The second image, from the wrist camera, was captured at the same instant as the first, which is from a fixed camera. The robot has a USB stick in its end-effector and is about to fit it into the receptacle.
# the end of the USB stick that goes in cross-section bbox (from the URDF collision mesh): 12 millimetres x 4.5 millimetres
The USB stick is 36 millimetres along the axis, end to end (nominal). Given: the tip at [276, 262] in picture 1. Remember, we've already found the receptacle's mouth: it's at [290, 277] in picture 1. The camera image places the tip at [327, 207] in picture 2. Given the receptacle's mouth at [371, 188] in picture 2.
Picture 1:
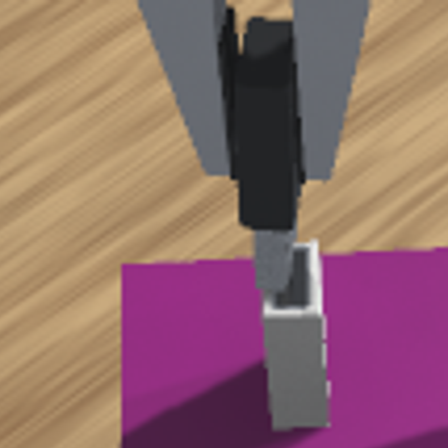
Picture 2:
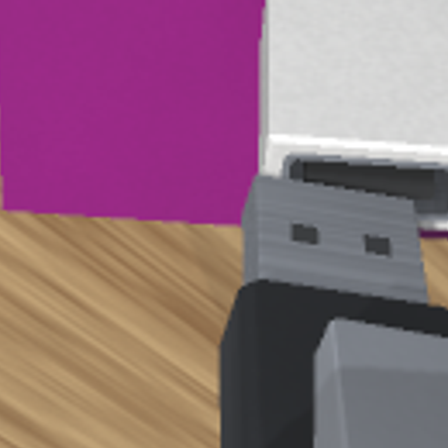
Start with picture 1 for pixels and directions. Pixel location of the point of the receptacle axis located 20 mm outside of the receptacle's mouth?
[280, 162]
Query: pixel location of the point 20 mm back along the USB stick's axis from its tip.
[271, 150]
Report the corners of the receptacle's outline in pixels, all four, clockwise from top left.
[272, 250], [305, 248], [308, 305], [274, 307]
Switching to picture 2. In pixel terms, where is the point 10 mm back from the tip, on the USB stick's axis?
[336, 306]
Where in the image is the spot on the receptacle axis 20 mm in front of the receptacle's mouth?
[385, 407]
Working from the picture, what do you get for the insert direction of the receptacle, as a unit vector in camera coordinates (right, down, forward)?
[-0.01, -0.70, 0.71]
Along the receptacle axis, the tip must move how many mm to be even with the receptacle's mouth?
0.4 mm
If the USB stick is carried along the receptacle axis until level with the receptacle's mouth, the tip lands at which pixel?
[327, 203]
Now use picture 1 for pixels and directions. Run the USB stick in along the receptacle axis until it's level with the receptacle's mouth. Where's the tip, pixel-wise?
[276, 264]
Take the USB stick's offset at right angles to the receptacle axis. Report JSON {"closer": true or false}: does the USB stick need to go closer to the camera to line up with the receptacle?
{"closer": true}
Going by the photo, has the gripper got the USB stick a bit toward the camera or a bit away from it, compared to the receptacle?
A bit away from the camera, 3.1 mm.
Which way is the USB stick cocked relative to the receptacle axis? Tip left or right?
left
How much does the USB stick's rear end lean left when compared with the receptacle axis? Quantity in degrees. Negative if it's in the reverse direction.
-2
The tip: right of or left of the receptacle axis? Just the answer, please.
left
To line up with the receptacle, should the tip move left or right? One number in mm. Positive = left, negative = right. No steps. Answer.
-1.8
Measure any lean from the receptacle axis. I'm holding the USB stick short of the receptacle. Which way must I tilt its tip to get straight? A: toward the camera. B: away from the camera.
A
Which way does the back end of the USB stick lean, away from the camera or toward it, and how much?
Toward the camera, 2 degrees.
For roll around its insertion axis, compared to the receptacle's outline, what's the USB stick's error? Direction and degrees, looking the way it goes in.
Clockwise 9°
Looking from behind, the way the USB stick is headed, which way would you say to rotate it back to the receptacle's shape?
Counterclockwise.
